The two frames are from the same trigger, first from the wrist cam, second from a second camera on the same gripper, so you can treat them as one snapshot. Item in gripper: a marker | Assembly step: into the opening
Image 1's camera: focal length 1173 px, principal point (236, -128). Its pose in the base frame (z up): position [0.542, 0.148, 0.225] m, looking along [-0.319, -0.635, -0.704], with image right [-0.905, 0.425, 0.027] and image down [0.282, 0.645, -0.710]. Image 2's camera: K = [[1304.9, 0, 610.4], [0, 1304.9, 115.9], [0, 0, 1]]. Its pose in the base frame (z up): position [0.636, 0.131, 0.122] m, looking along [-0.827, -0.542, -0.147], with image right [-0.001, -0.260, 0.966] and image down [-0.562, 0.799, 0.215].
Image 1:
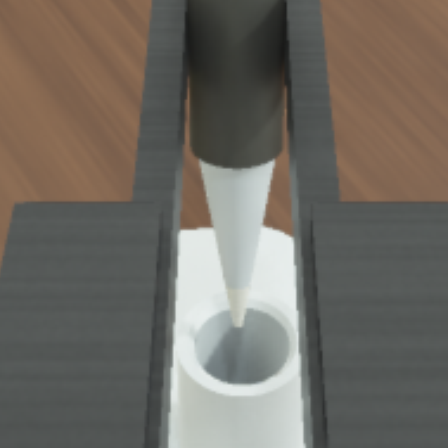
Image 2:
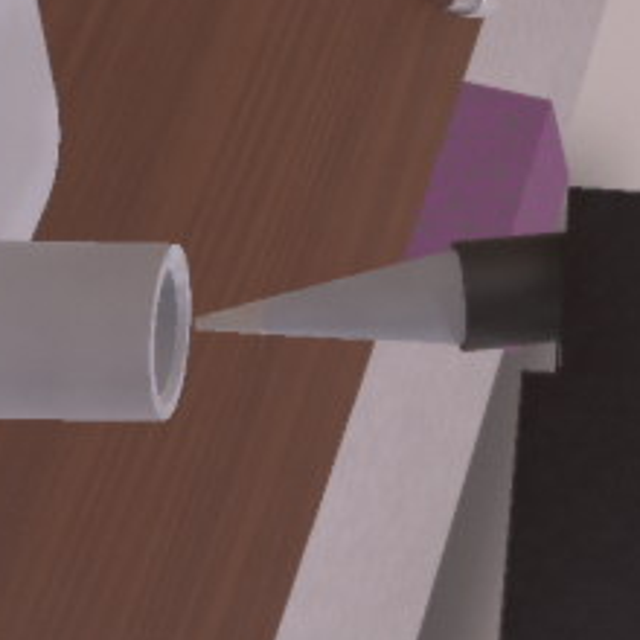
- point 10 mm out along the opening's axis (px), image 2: (266, 332)
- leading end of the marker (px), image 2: (195, 323)
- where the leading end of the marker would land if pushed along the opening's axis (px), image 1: (238, 337)
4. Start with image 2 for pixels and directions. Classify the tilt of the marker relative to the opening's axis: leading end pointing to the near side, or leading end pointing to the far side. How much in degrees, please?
7.8° to the near side
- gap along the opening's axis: 2.5 mm
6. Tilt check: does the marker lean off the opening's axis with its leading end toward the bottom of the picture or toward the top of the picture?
down
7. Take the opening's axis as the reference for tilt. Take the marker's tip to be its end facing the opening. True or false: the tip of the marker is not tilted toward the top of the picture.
True
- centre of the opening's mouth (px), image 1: (242, 340)
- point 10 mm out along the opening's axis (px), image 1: (242, 288)
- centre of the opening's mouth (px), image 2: (171, 331)
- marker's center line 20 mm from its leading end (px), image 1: (237, 200)
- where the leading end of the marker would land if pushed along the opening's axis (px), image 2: (172, 323)
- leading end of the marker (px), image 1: (238, 324)
